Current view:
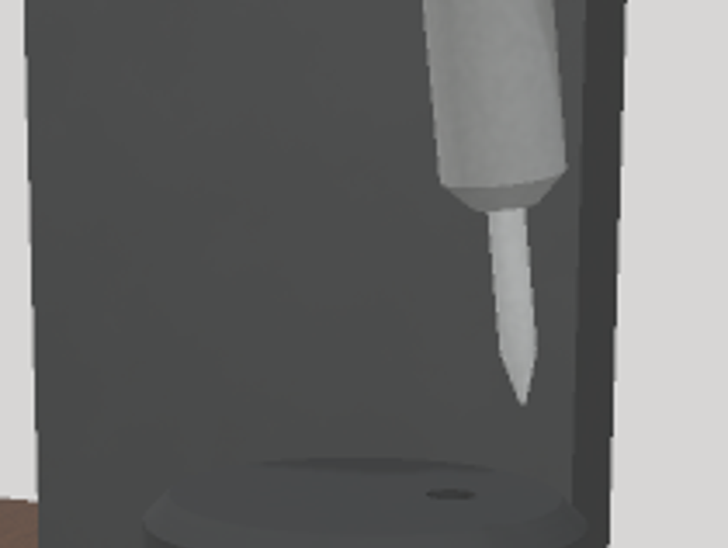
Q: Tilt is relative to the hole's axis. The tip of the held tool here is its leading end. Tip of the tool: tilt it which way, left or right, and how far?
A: 7° to the left
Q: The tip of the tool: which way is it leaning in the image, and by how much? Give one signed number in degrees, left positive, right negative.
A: -7°
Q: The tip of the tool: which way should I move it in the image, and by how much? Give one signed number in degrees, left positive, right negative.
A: 7°
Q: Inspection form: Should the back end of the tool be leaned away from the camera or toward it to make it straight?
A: The back end should be leaned 6° away from the camera.
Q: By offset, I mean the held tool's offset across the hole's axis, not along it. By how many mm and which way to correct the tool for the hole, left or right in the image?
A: 5 mm left
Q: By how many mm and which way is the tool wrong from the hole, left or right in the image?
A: 5 mm right
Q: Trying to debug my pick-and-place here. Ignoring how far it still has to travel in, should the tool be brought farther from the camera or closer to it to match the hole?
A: Closer
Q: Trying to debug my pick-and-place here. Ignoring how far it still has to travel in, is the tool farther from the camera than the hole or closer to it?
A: Farther
